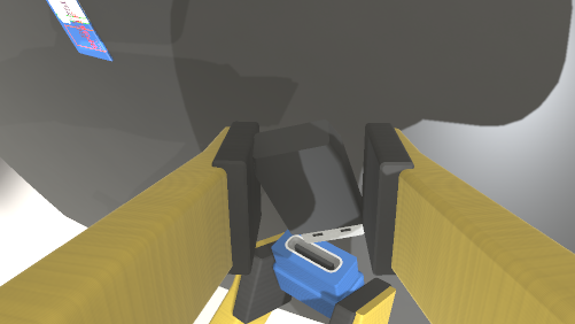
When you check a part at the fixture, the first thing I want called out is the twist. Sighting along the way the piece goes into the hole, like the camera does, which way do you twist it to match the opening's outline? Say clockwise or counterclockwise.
clockwise
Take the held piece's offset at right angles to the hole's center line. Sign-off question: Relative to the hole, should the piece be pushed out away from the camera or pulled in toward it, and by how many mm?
Out away from the camera, 3 mm
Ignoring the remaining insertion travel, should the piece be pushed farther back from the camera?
Yes.
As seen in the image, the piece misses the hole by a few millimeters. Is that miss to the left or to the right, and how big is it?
To the right, 7 mm
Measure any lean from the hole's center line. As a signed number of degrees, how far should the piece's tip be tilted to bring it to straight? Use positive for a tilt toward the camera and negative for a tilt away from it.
+5°
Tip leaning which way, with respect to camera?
Away from the camera.
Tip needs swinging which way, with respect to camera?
Toward the camera.
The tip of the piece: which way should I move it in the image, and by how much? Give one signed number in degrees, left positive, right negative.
9°
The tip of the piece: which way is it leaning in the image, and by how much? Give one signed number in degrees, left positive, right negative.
-9°
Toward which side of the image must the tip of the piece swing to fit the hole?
Left
